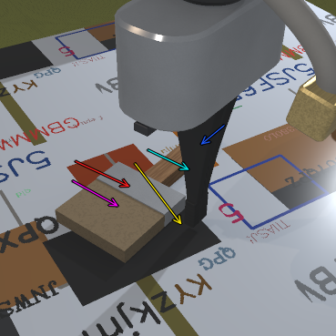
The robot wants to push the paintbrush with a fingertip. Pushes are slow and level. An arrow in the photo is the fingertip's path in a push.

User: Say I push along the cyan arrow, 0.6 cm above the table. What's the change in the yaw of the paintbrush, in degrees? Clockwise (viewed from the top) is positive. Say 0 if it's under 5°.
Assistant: 19

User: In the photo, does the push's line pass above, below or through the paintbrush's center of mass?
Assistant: Above it

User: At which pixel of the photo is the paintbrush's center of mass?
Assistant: [141, 192]

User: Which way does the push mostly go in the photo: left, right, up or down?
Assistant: right

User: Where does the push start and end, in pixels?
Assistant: From [148, 150] to [188, 169]
